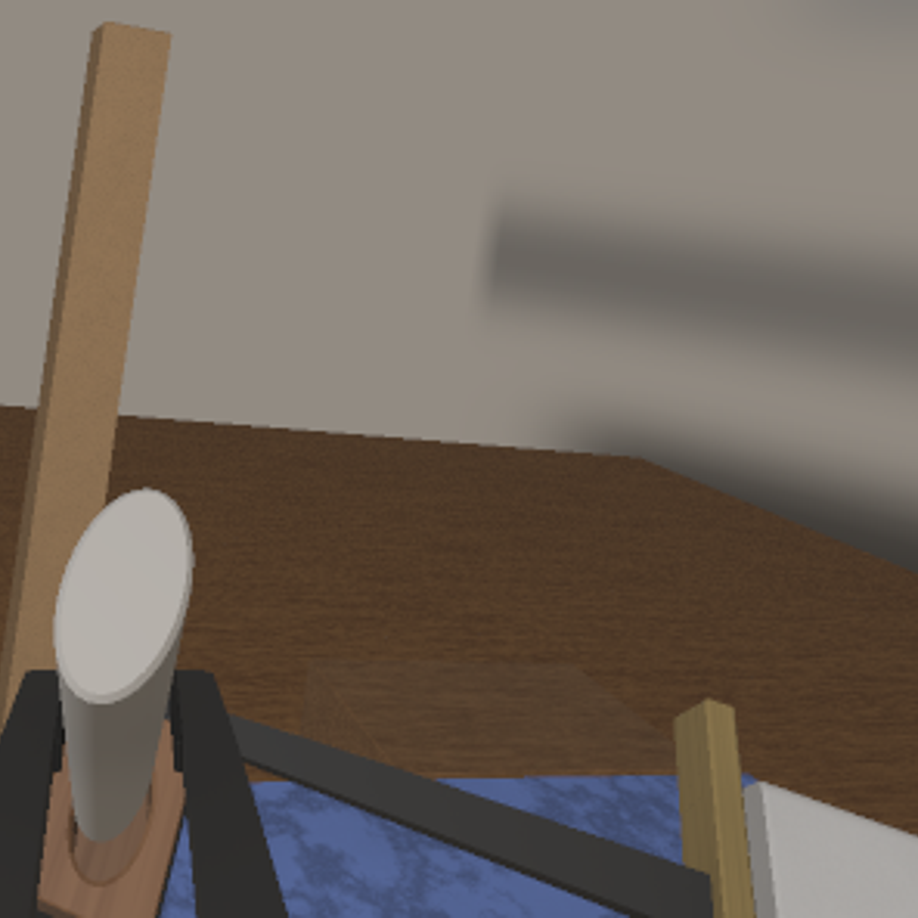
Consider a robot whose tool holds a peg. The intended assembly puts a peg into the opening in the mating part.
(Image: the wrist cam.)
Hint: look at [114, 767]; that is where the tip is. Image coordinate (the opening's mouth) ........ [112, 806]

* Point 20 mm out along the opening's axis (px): [113, 787]
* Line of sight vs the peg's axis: 10 deg

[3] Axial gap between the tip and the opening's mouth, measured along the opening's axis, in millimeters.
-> Can't tell exactly from nearly end-on: roughly 15 to 38 mm. A side view would settle it.
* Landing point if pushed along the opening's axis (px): [114, 788]

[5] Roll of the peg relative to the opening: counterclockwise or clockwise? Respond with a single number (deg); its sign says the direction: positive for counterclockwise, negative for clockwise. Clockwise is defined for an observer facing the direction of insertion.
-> 0

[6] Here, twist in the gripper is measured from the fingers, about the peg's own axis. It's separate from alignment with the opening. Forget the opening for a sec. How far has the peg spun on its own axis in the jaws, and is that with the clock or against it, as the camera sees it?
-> 19 degrees with the clock

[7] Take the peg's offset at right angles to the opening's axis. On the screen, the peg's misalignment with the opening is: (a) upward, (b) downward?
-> (a) upward

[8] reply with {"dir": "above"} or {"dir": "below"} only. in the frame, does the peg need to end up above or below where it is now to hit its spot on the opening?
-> {"dir": "below"}
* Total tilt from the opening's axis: 0 deg
